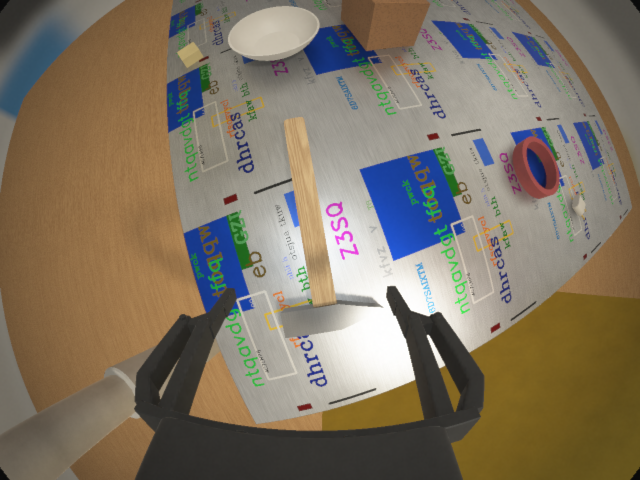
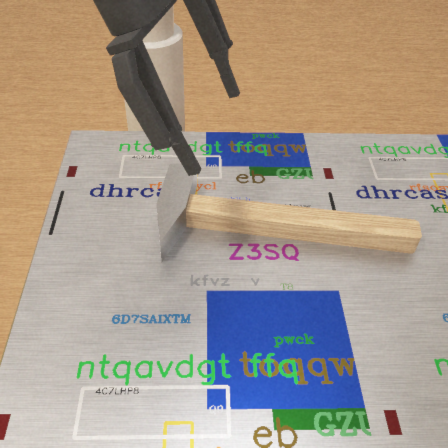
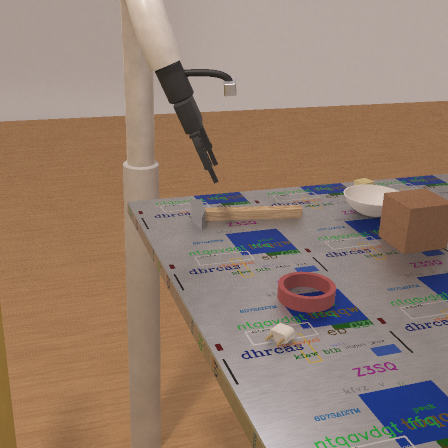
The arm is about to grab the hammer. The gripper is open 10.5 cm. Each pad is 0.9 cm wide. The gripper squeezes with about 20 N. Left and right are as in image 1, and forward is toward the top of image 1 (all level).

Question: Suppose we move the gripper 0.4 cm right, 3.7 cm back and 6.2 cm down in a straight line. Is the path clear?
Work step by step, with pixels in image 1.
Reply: Path of the gripper's tip: (309, 294) to (318, 324)
Height above the table: 9.7 cm to 3.5 cm
Nothing is in the way.
Answer: Yes
